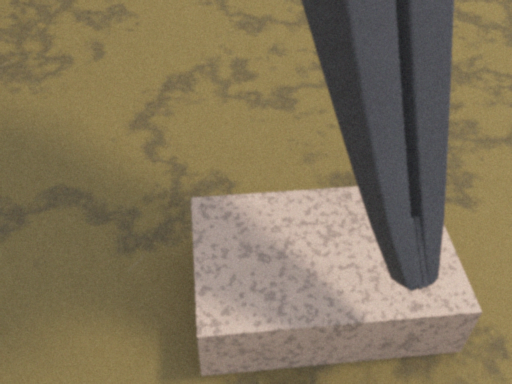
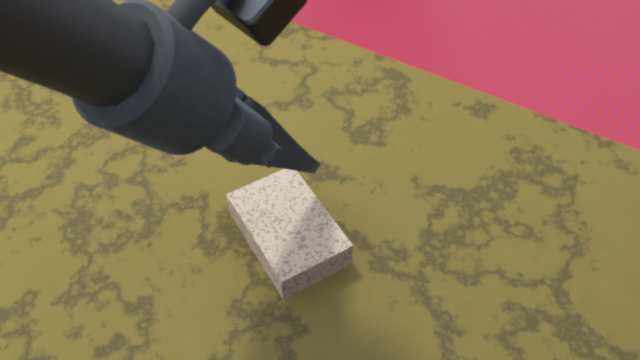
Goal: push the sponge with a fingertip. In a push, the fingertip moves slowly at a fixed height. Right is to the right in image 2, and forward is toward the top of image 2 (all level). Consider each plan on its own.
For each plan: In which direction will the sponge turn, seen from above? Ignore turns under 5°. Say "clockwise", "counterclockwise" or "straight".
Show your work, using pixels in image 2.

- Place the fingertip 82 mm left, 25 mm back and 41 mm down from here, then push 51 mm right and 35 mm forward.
Center of mass: (288, 228)
Path: (211, 223) to (276, 189)
Looking along the push, its line passes 41 mm left of the center of mass.
Pushing on the left turns it clockwise.
Answer: clockwise

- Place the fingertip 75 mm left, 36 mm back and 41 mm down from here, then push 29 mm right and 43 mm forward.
Center of mass: (288, 228)
Path: (217, 235) to (259, 192)
Looking along the push, its line passes 43 mm left of the center of mass.
Pushing on the left turns it clockwise.
Answer: clockwise

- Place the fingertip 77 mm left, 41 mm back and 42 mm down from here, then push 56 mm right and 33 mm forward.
Center of mass: (288, 228)
Path: (215, 241) to (288, 207)
Looking along the push, its line passes 21 mm left of the center of mass.
Pushing on the left turns it clockwise.
Answer: clockwise
